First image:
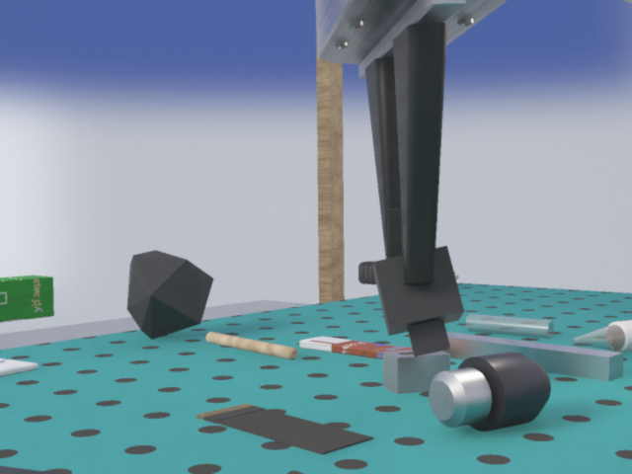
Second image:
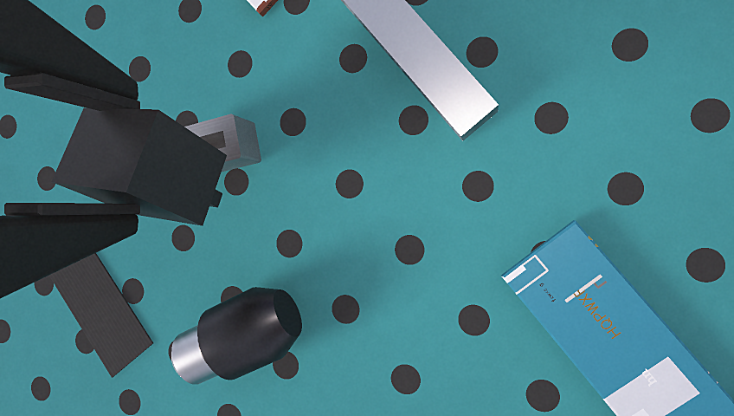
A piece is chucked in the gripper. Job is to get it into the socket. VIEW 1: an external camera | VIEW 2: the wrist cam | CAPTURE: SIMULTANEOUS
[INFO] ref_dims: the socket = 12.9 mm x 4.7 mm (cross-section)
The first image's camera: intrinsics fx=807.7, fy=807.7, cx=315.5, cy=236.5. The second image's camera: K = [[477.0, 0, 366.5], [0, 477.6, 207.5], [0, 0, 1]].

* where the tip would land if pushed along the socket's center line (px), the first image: (432, 361)
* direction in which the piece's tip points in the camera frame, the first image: [0.20, 0.94, -0.27]
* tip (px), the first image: (432, 352)
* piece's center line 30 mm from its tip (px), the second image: (115, 152)
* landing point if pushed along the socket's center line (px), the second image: (210, 198)
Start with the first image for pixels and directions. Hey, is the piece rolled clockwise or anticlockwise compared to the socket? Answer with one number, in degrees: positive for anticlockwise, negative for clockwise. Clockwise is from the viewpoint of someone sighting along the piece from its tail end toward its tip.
-20
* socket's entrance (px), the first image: (416, 352)
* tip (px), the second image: (204, 198)
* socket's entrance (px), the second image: (204, 143)
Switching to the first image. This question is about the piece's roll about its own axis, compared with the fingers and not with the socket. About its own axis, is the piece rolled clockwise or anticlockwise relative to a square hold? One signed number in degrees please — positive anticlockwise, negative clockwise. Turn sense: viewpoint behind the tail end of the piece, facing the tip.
-7
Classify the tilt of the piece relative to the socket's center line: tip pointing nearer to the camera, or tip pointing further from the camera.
nearer
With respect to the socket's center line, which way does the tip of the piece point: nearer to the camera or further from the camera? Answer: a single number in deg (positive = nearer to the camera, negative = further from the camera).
17
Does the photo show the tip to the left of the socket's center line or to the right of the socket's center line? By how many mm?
right, 5.5 mm
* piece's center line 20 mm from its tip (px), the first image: (418, 296)
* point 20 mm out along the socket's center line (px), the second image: (158, 132)
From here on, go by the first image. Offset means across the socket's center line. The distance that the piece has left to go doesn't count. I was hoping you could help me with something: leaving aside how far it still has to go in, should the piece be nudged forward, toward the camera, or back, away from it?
back
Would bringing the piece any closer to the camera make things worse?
Yes
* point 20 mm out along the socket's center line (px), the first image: (415, 297)
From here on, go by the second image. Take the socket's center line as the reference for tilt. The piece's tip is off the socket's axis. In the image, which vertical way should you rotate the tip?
Up
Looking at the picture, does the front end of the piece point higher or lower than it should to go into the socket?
lower
